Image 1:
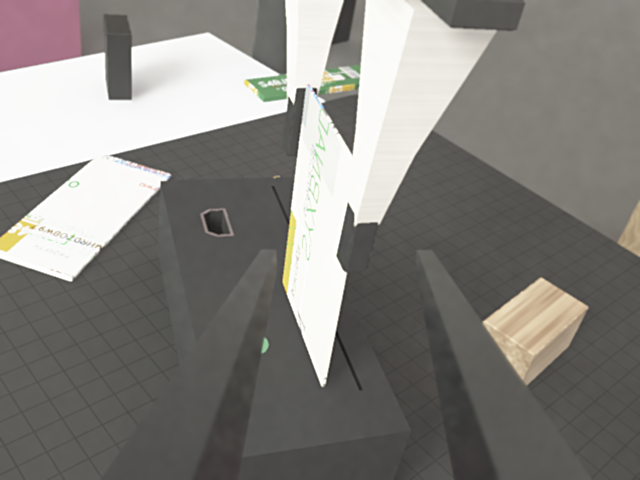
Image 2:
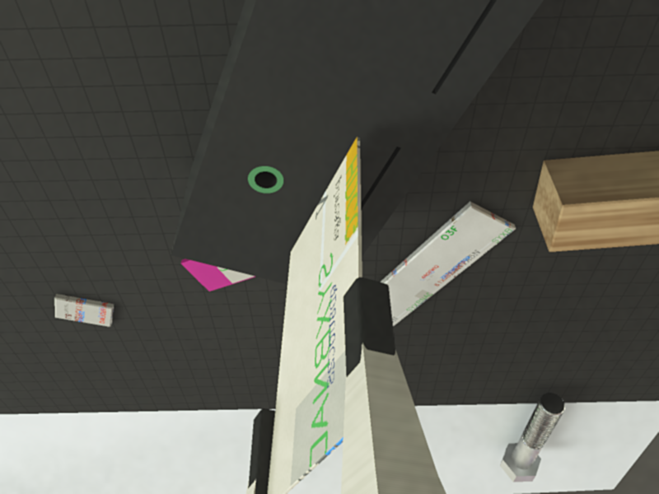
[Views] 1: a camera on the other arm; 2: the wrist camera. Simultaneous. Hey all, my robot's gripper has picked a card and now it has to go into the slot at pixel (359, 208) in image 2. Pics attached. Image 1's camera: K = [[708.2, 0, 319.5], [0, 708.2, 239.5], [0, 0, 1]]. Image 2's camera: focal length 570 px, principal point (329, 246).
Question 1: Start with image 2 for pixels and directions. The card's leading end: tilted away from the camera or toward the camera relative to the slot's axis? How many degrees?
0°
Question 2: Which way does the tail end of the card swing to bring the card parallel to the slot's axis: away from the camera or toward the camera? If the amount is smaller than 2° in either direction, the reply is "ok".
ok
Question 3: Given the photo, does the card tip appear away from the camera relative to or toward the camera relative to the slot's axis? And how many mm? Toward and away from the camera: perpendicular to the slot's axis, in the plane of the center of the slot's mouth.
7.1 mm toward
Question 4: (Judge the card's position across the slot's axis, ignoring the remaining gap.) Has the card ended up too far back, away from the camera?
No
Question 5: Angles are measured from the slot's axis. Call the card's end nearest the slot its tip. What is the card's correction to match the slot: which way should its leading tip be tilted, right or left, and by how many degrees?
Left, 2 degrees
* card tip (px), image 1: (302, 330)
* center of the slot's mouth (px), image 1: (337, 334)
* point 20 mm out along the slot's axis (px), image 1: (346, 295)
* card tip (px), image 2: (321, 200)
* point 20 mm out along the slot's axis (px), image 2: (362, 253)
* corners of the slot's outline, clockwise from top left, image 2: (395, 148), (399, 150), (329, 257), (326, 256)
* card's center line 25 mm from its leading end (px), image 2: (318, 259)
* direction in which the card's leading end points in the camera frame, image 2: [0.03, -0.74, 0.67]
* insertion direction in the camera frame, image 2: [-0.01, -0.74, 0.67]
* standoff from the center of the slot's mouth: 3.0 mm
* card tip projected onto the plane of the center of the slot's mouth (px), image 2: (321, 194)
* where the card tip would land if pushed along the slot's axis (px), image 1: (301, 336)
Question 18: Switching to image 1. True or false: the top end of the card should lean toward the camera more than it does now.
False
